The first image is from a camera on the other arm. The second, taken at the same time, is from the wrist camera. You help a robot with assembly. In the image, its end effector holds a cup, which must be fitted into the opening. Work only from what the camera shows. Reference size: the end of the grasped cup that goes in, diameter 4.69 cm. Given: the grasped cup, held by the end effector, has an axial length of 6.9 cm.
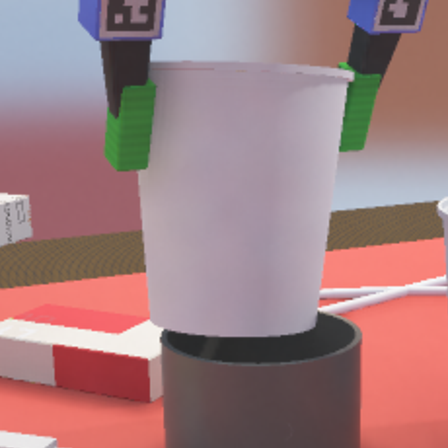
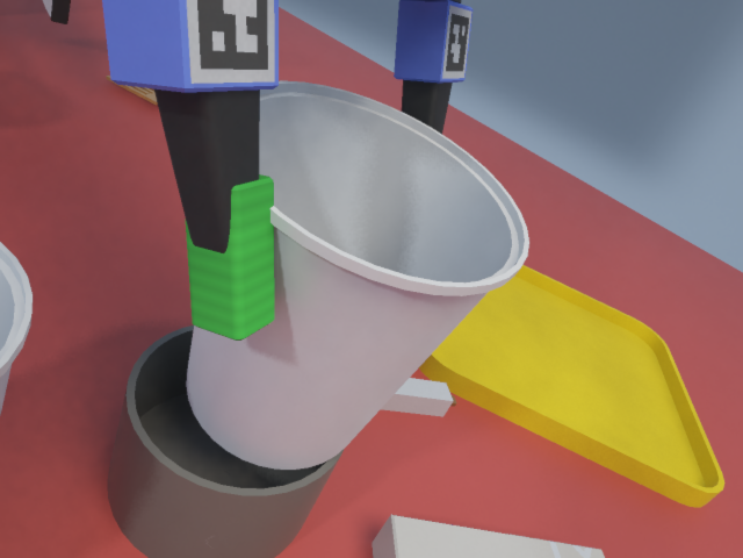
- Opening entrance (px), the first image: (261, 332)
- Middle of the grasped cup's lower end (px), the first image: (233, 321)
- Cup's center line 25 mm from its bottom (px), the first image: (235, 233)
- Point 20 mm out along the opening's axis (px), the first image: (260, 264)
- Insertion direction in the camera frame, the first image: [0.01, 0.95, 0.30]
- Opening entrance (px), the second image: (246, 396)
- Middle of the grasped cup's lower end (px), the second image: (278, 386)
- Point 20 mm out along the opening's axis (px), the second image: (267, 339)
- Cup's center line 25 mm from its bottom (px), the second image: (309, 324)
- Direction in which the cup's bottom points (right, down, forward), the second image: [-0.39, 0.71, 0.59]
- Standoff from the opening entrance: 3 mm
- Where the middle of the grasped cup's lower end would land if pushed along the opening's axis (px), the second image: (275, 395)
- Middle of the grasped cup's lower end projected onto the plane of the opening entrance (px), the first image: (233, 332)

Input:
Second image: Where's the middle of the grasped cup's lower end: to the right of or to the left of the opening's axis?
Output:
Right

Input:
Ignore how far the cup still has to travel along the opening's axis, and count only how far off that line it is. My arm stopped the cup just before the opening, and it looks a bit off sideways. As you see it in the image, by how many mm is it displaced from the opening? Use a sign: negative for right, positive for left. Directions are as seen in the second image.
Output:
-7 mm

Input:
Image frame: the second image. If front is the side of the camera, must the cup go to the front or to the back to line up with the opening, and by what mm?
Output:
To the front, 4 mm.

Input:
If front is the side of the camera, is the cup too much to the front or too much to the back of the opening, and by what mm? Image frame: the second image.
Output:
Too much to the back, 4 mm.

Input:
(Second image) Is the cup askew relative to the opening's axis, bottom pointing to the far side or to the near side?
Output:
Far side

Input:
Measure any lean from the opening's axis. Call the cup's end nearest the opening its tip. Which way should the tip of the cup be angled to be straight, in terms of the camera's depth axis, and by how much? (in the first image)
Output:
Away from the camera, 7°

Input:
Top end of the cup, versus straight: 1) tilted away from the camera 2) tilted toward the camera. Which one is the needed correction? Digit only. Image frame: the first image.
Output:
2
